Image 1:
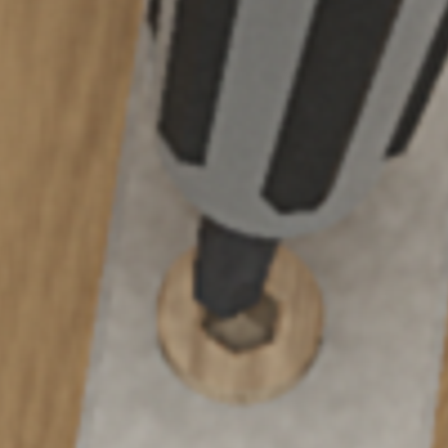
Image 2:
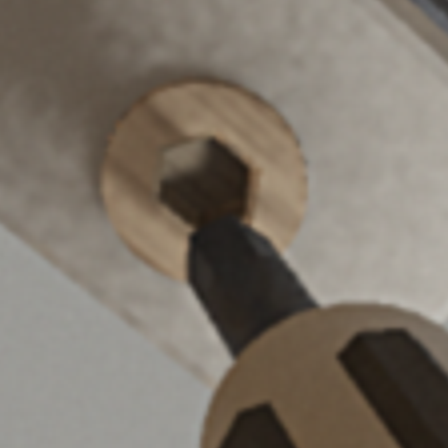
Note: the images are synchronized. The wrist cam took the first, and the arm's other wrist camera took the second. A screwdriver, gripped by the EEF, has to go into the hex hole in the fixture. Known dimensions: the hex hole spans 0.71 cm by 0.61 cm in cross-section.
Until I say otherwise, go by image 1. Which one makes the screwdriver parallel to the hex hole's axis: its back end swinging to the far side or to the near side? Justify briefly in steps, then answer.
If it were straight, the screwdriver would be seen about 28° from end-on
It's seen about 18° from end-on
Its back end leans 28 - 18 = 10° to the near side, so its tip points to the far side
So: far side
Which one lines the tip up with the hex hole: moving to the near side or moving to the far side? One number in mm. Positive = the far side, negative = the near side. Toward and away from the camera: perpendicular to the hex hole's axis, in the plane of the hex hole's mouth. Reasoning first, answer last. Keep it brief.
Image 1: tip at (225, 283), hex hole at (240, 311)
Image 2: tip at (226, 256), hex hole at (205, 186)
Let g be the gap along the axis, d the offset away from image 1's camera, and s the offset to the right in image 1
s ≈ -1.3 mm
In image 1 it looks 2.1 mm out along the axis: 0.45 g + 0.89 d + 0.01 s = 2.1
In image 2 it looks 4.4 mm out along the axis: 0.21 g - 0.51 d - 0.84 s = 4.4
Solving: g = 9.7 mm, d = -2.5 mm
So: 2.5
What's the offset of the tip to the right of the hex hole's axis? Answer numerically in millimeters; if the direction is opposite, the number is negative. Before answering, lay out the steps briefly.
Tip at (225, 283), hex hole at (240, 311)
Gap along the axis ≈ 9.7 mm
Pushed straight in, it lands at (223, 339)
Its miss has a component of 15.5 px left
Scale that way ≈ 12.01 px/mm
Offset = 15.5 / 12.01 = 1.3 mm
So: -1.3
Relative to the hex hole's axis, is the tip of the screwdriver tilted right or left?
left
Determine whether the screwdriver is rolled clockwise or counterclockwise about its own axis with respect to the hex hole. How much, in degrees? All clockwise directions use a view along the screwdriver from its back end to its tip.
6 degrees counterclockwise
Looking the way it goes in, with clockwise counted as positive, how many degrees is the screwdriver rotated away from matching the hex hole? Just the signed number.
-6
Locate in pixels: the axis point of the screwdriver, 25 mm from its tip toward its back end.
(256, 171)
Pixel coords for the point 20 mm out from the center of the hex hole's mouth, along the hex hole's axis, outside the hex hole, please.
(247, 186)
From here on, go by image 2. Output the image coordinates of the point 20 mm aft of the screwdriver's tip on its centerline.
(289, 353)
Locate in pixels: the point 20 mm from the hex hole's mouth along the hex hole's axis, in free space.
(202, 256)
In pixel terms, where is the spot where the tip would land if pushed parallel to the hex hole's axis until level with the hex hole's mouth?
(226, 223)
